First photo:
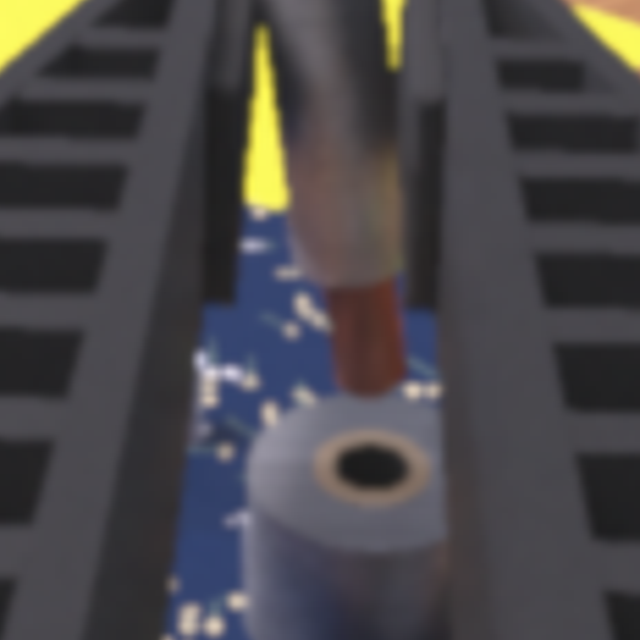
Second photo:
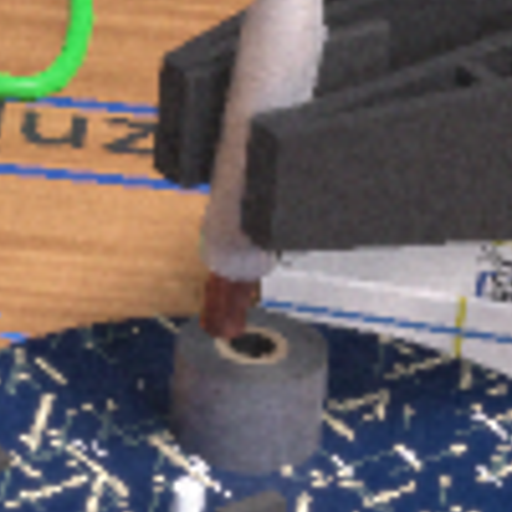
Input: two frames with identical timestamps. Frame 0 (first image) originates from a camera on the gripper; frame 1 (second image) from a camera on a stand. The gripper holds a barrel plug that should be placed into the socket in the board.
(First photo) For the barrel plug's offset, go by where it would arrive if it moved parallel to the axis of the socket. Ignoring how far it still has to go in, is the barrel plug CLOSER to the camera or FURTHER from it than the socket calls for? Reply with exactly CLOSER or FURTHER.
FURTHER
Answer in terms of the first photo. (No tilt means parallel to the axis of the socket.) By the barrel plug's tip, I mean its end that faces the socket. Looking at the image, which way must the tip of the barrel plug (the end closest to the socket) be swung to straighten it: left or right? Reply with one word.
left
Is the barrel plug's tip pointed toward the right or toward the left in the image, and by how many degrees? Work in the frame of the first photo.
Toward the right, 9°
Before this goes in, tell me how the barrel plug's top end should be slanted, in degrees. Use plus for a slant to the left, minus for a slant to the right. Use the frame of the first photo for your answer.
-9°
